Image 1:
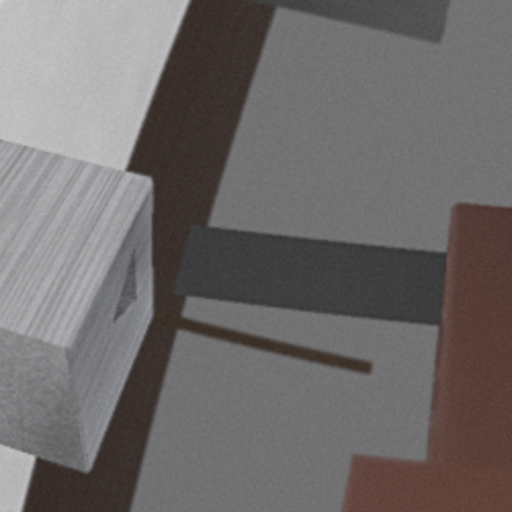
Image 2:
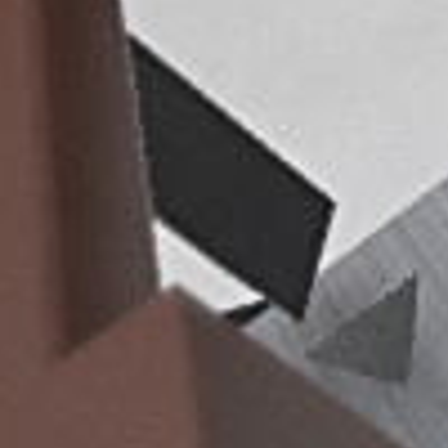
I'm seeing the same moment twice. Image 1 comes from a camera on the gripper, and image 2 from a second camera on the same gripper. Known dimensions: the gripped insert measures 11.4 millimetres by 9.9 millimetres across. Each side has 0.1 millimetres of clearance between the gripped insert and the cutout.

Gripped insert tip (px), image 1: (187, 269)
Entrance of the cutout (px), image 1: (128, 289)
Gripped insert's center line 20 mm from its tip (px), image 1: (322, 286)
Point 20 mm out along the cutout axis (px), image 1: (261, 323)
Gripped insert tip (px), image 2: (289, 267)
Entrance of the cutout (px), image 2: (375, 335)
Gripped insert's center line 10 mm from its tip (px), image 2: (210, 206)
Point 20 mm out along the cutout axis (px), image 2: (252, 188)
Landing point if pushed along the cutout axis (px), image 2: (333, 319)
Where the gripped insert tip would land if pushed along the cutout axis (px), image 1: (138, 256)

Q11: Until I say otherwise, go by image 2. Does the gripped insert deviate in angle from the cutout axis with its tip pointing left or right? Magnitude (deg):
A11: 9 deg right

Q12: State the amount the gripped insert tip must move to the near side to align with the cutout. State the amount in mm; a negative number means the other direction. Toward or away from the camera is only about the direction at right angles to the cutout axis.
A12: 4.9

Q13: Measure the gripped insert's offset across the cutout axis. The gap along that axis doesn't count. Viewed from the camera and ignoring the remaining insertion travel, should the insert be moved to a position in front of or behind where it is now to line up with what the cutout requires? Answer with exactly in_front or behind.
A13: in_front

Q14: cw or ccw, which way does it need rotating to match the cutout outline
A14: ccw

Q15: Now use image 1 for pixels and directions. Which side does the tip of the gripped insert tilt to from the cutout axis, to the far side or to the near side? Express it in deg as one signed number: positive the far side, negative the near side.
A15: 7

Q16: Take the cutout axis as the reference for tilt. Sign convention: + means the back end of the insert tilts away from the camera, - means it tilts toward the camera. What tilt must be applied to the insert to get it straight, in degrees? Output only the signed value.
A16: +7
